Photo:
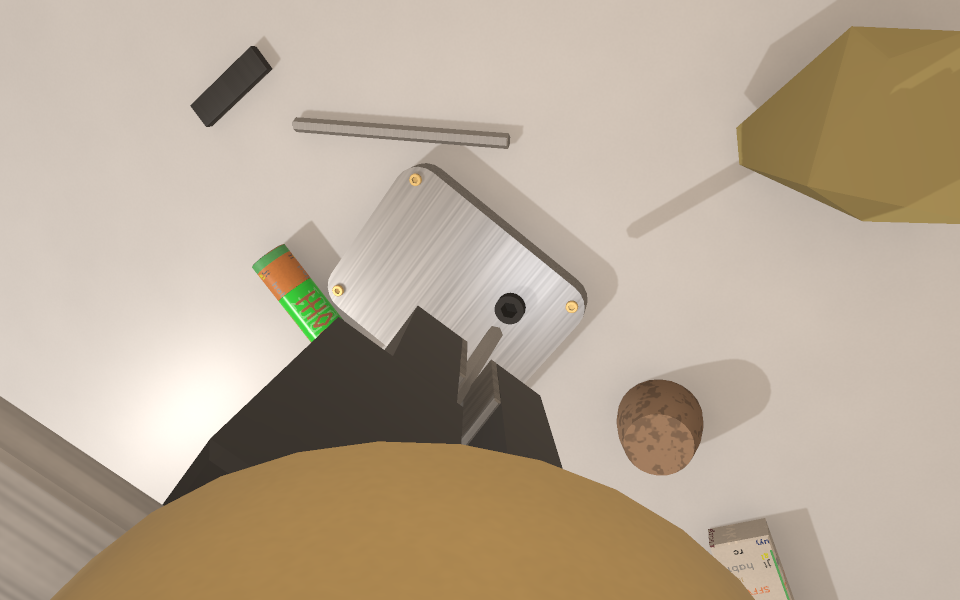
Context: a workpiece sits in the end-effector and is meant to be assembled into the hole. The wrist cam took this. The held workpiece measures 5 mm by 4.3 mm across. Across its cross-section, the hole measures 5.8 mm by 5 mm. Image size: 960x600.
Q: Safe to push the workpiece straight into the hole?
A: Yes. It's lined up and straight, so slide it straight in.
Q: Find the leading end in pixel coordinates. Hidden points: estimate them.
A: x=495, y=333
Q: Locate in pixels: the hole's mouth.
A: x=508, y=310
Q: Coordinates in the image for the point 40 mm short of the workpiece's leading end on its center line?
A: x=459, y=388
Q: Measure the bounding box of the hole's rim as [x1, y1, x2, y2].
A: [500, 302, 517, 318]
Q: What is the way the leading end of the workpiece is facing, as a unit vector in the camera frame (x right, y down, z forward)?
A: [0.25, -0.32, 0.92]
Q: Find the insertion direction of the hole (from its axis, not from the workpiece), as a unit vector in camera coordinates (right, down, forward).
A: [0.25, -0.31, 0.92]
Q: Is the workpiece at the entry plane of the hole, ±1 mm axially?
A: no
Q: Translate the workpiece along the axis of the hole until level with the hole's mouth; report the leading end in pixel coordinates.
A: x=509, y=310
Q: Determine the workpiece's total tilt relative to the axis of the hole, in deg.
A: 0.1°
